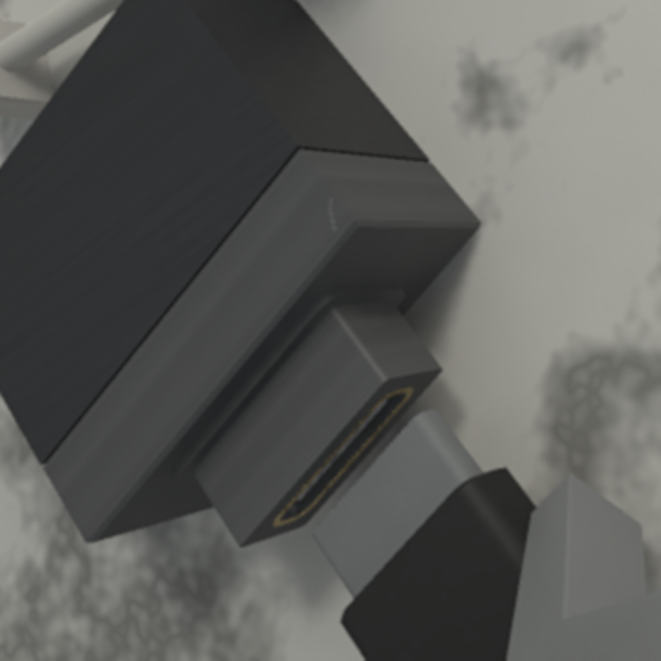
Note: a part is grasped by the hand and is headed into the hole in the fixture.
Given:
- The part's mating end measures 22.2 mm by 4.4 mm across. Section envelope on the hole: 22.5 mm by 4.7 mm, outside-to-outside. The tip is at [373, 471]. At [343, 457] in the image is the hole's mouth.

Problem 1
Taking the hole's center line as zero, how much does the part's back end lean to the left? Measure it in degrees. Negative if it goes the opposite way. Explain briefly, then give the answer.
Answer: Tip at [373, 471]
20 mm back along its center line: [470, 610]
If it were straight, that would be at [470, 610]
The difference has a component of 0.0 px to the left
At about 9.53 px/mm, that's 0.0 / 9.53 = 0.0 mm
Its back end leans asin(0.0 / 20) = 0° that way
Answer: 0

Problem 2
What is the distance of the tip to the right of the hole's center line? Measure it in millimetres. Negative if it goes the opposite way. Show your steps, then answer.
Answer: Tip at [373, 471], hole at [343, 457]
Gap along the axis ≈ 3.5 mm
Pushed straight in, it lands at [357, 449]
Its miss has a component of 16.0 px to the right
Scale that way ≈ 8.97 px/mm
Offset = 16.0 / 8.97 = 1.8 mm
Answer: +1.8

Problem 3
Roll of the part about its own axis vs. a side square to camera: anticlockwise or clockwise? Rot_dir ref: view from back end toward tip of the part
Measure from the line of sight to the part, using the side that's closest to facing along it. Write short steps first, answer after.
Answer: Across its tip, its midline runs from [318, 532] to [429, 408]
Square to the camera, that would run from [291, 534] to [449, 412]
So it's rolled about 36° anticlockwise
Answer: anticlockwise

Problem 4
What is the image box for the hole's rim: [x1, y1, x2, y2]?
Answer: [279, 392, 406, 519]
